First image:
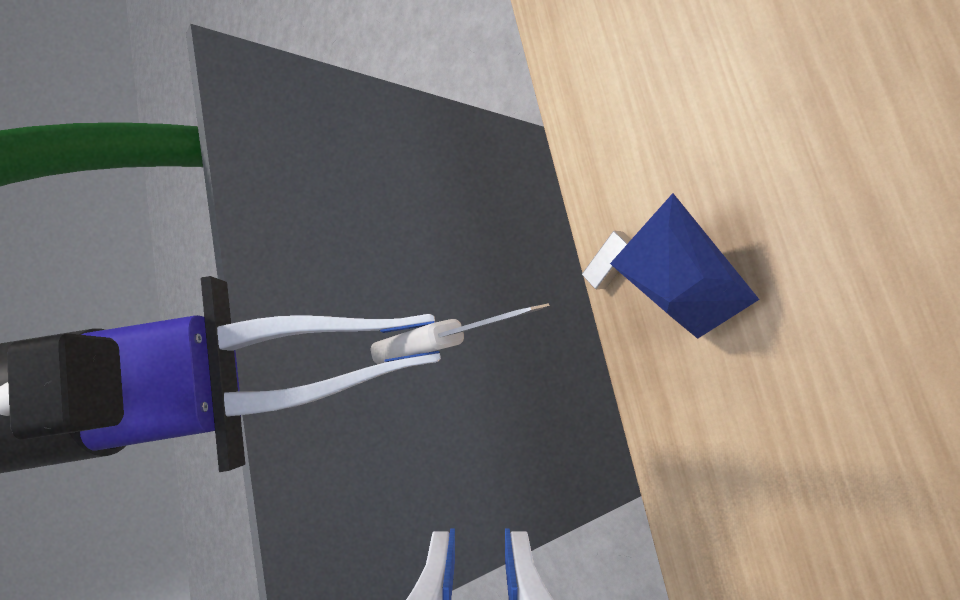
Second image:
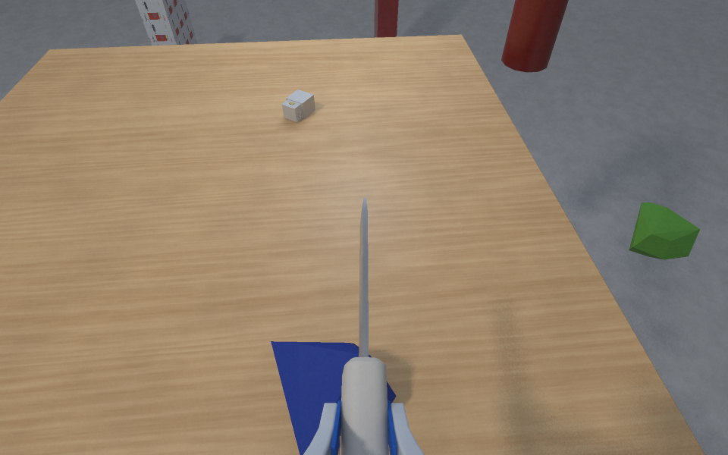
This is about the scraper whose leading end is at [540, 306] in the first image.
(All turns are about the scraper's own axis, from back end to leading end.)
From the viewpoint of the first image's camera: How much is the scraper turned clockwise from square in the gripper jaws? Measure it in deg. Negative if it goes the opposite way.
-6
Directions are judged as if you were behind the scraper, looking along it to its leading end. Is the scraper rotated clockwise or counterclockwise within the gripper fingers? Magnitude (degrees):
6° clockwise
